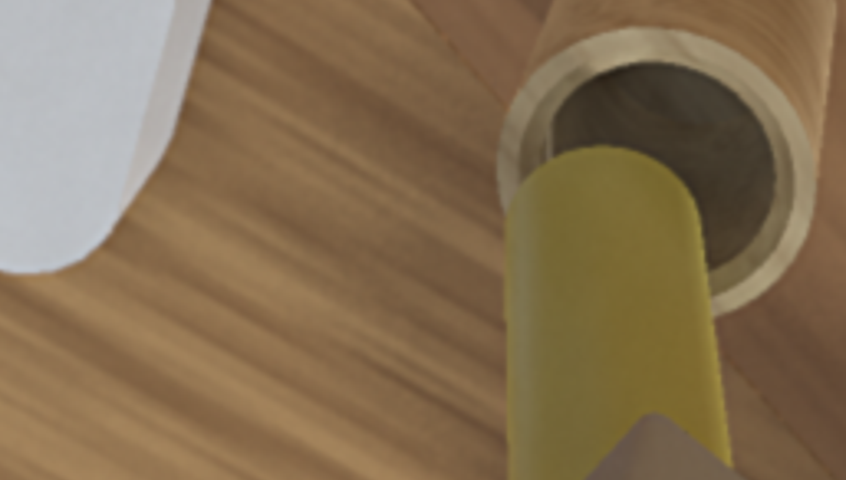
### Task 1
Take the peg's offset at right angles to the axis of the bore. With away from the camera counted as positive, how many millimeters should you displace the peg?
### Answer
-3.8 mm

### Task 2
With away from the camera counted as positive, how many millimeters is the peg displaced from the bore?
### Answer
3.8 mm

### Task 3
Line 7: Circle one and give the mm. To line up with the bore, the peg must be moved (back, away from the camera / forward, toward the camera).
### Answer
Forward, toward the camera, 3.8 mm

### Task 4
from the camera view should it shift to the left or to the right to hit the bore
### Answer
to the right

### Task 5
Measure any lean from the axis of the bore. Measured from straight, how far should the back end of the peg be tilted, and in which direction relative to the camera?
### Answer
3.8°, toward the camera

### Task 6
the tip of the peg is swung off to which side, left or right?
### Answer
left

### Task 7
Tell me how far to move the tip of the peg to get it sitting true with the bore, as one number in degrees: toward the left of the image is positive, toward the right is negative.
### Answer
-9.1°

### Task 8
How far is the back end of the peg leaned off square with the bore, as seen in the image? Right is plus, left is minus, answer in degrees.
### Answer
9.1°
